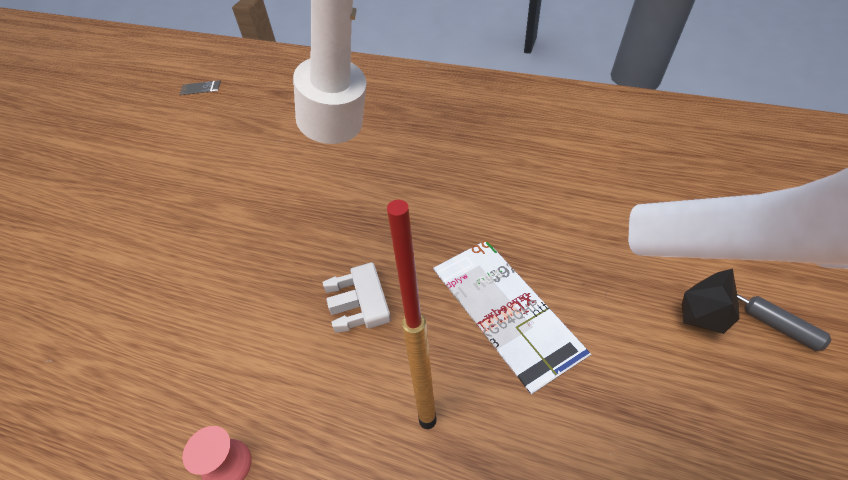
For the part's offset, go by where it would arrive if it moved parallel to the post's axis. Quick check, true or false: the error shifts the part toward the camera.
False
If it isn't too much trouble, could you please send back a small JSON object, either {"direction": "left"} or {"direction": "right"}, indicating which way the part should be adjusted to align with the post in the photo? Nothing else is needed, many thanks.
{"direction": "right"}
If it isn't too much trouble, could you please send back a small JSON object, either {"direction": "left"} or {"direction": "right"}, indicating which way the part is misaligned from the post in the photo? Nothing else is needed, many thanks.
{"direction": "left"}
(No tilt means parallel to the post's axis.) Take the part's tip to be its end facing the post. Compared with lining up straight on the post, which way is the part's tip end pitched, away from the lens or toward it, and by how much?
Away from the lens, 10°
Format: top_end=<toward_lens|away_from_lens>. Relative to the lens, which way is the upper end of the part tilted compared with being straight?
top_end=toward_lens
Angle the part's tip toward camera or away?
toward
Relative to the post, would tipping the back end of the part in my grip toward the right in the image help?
No
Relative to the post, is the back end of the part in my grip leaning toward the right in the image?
Yes
